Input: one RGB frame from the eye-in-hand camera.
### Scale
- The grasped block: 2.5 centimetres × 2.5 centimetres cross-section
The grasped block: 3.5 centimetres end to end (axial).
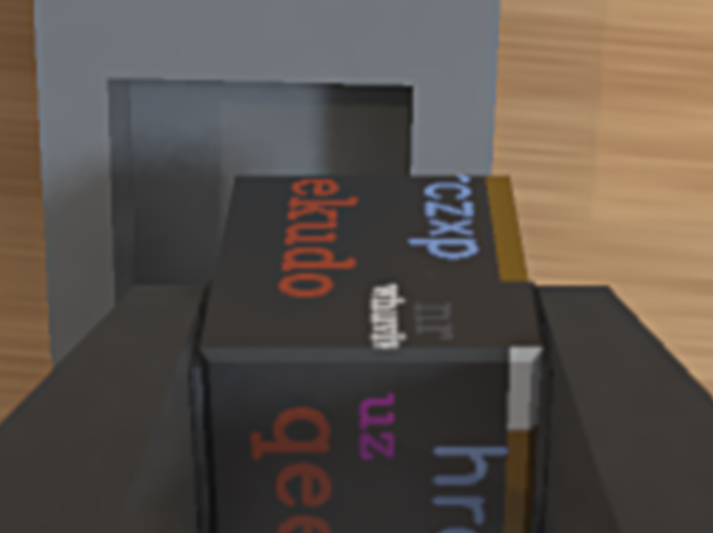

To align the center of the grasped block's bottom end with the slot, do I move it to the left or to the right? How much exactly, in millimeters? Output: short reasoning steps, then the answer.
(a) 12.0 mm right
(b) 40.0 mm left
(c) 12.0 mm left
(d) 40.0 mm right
Leading end at [372, 295], slot at [260, 229]
Gap along the axis ≈ 25.2 mm
Pushed straight in, it lands at [372, 225]
Its miss has a component of 110.3 px to the right
Scale that way ≈ 9.17 px/mm
Offset = 110.3 / 9.17 = 12.0 mm
=> c

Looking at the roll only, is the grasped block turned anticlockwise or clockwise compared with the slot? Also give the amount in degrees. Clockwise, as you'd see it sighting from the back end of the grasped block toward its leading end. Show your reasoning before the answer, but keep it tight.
Across its leading end, its midline runs from [248, 295] to [496, 295]
Matched to the slot, that would run from [248, 292] to [496, 298]
So it's rolled about 1° anticlockwise
=> Anticlockwise, 1 degree

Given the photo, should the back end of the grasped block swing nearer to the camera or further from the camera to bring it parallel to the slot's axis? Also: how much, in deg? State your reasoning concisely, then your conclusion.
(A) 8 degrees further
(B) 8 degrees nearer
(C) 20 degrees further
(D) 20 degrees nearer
If it were straight, the grasped block would be seen about 18° from end-on
It's seen about 26° from end-on
Its back end leans 26 - 18 = 8° further from the camera, so its leading end points nearer to the camera
=> B
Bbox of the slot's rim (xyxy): [107, 77, 414, 372]
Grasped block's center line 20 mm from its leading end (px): [371, 398]
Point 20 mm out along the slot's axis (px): [248, 284]
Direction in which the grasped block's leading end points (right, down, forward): [0.00, -0.48, 0.88]
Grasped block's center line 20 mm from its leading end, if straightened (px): [373, 367]
